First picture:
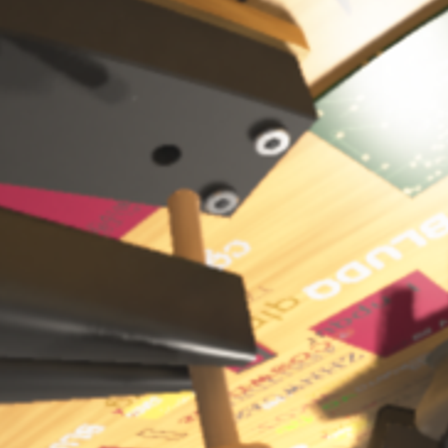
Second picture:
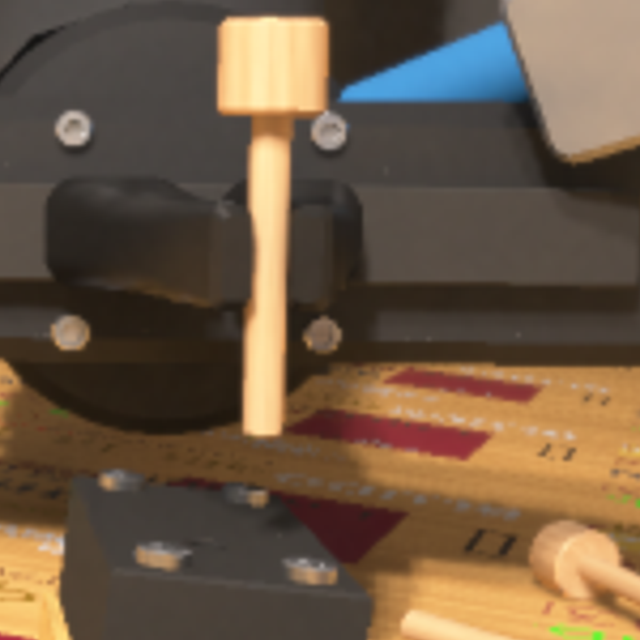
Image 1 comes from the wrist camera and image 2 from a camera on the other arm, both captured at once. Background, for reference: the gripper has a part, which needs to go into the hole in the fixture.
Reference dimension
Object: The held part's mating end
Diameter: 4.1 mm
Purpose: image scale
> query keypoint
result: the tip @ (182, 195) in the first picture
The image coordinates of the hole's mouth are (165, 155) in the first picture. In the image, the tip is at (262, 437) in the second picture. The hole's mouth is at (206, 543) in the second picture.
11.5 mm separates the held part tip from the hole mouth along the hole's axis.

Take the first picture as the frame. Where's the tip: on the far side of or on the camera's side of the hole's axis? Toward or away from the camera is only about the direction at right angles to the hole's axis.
camera's side
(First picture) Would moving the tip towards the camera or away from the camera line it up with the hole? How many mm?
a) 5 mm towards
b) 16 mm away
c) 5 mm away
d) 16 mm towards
c
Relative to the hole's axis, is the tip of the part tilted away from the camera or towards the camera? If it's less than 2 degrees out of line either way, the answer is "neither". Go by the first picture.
towards
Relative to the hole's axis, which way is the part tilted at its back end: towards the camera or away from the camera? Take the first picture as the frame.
away
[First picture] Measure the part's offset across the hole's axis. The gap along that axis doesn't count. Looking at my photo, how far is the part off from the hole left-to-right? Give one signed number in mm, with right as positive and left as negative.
+1 mm
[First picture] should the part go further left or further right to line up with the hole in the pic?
further left
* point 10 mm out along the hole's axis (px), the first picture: (175, 210)
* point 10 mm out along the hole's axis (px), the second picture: (219, 449)
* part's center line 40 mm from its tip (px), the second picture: (273, 46)
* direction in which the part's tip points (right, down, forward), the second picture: [-0.01, 0.99, 0.16]
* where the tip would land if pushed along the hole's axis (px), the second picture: (247, 545)
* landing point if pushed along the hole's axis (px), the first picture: (170, 131)
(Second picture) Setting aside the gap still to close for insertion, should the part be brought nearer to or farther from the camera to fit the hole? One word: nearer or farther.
nearer
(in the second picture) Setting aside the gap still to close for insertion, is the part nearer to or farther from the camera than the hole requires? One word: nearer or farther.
farther
